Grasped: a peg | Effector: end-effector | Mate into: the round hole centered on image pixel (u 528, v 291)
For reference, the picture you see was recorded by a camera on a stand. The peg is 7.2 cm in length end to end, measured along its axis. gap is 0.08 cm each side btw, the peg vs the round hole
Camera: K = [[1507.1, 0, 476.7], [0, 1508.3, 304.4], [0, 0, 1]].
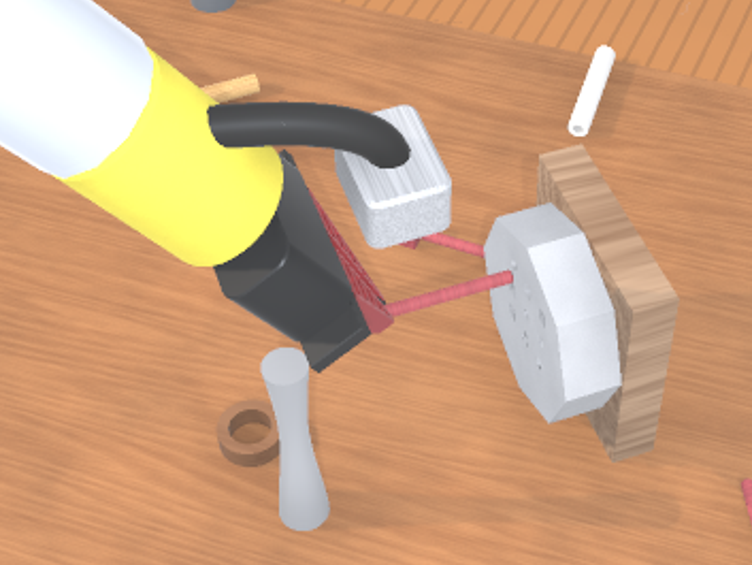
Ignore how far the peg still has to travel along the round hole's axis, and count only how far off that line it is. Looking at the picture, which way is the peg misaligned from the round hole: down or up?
Up
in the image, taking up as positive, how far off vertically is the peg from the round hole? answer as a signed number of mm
+8 mm
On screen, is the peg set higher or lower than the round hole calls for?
higher
